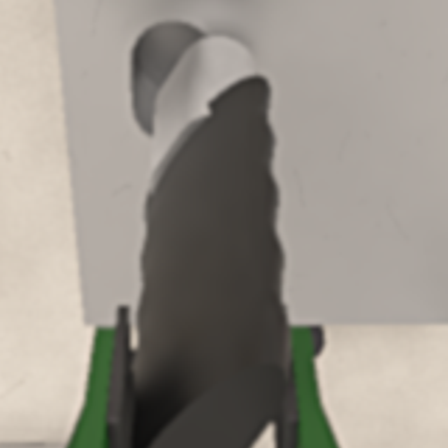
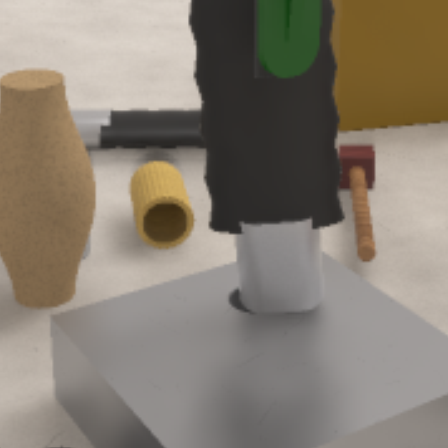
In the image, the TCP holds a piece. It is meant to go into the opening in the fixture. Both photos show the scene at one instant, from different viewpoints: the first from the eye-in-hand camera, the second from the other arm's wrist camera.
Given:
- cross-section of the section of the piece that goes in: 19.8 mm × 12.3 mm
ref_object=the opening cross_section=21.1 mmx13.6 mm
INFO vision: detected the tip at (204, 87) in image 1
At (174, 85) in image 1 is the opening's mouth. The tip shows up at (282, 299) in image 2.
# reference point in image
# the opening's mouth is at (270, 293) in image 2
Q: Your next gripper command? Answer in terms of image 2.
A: Swing the piece's tail end 4° right and 2° away from the camera, pivoting on its tip. Twist it 32° counterclockwise, as seen from its tail end. Move the piece 0.29 cm left and 0.41 cm away from the camera. Then slide it straight in.

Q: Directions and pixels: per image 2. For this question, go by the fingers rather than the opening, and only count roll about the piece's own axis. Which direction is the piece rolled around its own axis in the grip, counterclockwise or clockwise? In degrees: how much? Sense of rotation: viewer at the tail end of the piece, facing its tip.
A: clockwise, 32°

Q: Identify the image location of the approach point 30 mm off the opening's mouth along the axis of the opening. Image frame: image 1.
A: (170, 176)

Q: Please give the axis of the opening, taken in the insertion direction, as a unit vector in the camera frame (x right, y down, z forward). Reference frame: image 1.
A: [0.00, -0.61, 0.79]

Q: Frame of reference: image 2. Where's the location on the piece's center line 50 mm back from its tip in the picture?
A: (268, 104)

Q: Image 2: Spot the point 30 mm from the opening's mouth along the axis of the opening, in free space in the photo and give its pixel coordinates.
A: (271, 179)

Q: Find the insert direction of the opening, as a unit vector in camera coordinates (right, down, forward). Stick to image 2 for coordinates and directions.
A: [0.00, 0.95, 0.32]

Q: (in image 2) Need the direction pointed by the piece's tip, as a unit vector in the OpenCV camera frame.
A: [0.08, 0.93, 0.36]

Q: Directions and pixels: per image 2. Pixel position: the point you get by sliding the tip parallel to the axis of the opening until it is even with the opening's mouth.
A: (282, 302)

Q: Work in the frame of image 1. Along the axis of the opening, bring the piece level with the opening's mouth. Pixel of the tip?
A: (204, 84)

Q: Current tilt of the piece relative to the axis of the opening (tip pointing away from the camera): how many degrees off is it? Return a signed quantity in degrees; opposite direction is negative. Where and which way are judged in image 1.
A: -5

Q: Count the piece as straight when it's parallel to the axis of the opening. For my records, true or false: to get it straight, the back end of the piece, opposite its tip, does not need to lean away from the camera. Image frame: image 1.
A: True
